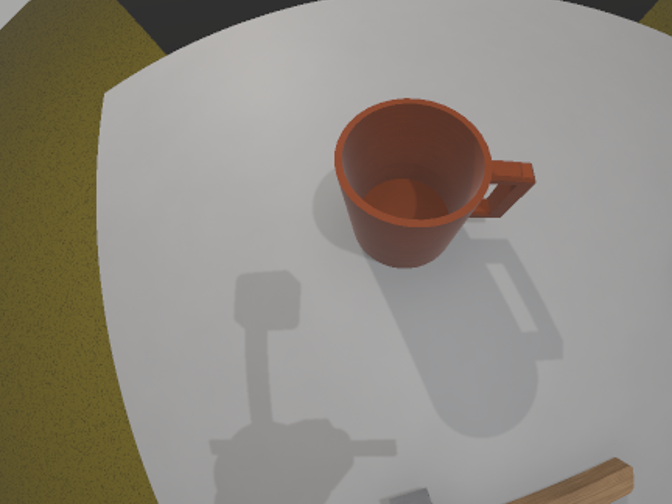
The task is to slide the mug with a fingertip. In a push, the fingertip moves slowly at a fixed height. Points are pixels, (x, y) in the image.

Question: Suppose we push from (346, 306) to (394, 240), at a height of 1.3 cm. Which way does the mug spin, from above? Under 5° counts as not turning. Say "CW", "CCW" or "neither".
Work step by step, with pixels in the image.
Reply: In the image, it goes mostly up.
The center of mass is at (418, 198). Projected to the push's height, it's at (414, 213).
The push's line passes through the center of mass.
Pushing up, through the center of mass, slides it with almost no turn.
Answer: neither
